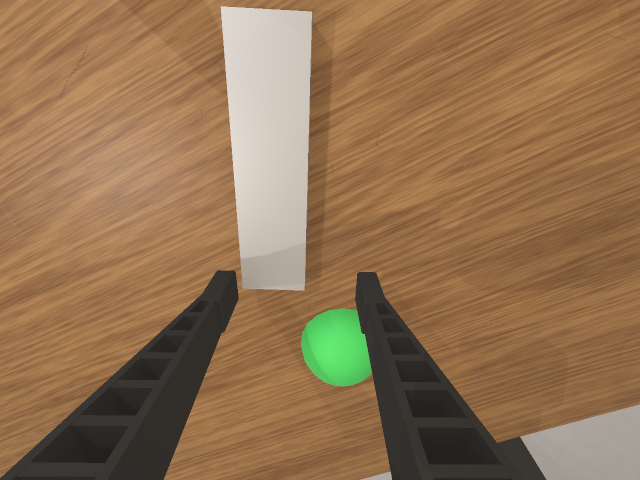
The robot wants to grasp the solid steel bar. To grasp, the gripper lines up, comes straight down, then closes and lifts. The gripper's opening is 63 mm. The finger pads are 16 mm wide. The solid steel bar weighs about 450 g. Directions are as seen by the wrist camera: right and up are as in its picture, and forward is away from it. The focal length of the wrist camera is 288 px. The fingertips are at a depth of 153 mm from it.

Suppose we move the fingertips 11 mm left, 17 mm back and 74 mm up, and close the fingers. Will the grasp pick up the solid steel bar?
Yes.

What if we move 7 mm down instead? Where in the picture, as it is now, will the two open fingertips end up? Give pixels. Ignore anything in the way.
[237, 298] and [355, 299]
